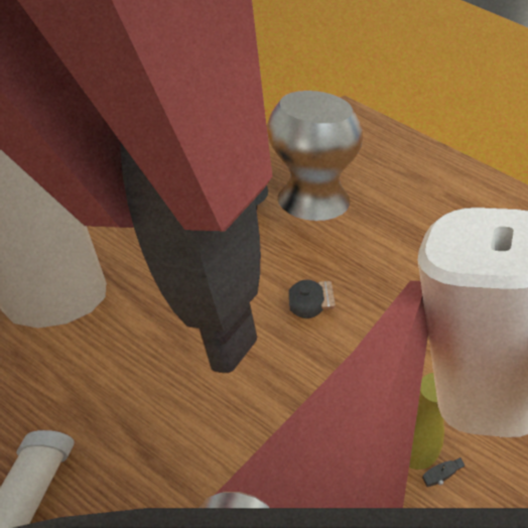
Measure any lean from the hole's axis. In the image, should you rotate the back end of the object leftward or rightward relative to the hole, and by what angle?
Leftward, 7°
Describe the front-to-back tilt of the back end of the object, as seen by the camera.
Leaning away from the camera
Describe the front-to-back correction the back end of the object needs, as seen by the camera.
Leaning toward the camera
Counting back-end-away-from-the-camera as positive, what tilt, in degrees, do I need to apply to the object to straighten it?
-4 degrees
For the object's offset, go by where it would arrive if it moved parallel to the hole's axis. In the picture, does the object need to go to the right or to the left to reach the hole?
It needs to go to the right.
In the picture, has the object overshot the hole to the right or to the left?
It has overshot to the left.
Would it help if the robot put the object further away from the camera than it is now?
Yes
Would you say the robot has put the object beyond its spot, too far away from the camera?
No
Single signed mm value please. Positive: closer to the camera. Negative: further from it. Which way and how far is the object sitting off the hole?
19
